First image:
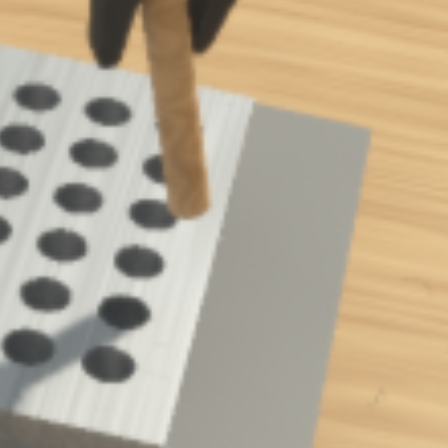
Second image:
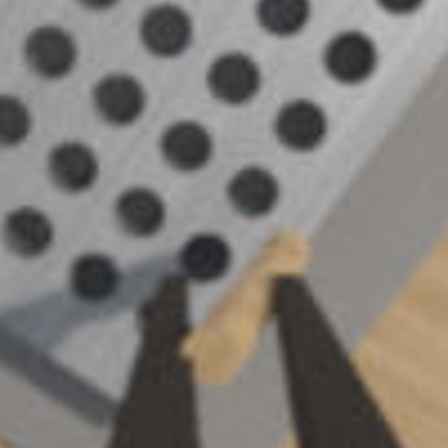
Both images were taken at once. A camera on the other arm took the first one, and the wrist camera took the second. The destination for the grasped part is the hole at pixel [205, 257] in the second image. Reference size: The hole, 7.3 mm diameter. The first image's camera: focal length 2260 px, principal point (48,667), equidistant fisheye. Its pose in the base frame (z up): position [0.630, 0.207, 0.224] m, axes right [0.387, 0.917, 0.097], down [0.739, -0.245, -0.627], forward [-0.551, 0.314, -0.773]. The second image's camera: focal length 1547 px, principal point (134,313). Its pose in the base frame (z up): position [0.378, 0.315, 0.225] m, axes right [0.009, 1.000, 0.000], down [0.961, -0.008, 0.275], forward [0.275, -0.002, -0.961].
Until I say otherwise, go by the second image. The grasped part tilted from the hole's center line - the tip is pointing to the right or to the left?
Right
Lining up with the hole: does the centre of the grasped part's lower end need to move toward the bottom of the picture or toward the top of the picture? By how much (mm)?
Down, 4.3 mm
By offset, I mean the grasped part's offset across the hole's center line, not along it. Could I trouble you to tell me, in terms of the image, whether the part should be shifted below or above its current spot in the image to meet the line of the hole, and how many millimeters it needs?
Below, 4.3 mm
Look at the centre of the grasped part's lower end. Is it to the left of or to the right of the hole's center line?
Right
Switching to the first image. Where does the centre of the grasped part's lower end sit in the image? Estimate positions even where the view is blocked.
(189,204)
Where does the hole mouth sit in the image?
(124,311)
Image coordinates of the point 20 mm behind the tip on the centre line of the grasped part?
(175,94)
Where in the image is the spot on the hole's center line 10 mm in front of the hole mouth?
(133,256)
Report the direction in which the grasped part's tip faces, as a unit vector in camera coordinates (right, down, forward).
[0.14, 0.56, 0.82]
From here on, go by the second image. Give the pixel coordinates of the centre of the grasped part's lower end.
(287,251)
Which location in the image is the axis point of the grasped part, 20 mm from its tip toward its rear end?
(260,288)
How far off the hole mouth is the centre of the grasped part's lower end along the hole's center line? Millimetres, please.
13.6 mm
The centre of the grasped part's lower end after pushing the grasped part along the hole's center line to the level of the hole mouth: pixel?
(277,227)
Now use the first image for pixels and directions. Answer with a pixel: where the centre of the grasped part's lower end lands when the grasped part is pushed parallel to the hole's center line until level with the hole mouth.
(175,279)
